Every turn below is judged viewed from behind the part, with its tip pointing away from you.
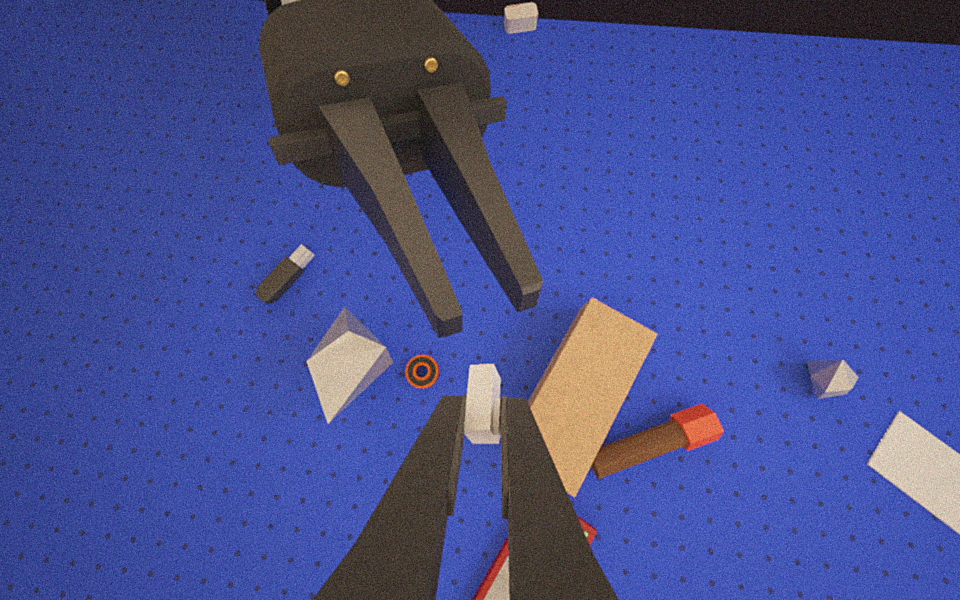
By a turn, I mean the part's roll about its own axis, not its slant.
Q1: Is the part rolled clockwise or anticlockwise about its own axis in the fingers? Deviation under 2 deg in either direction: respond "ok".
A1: Anticlockwise
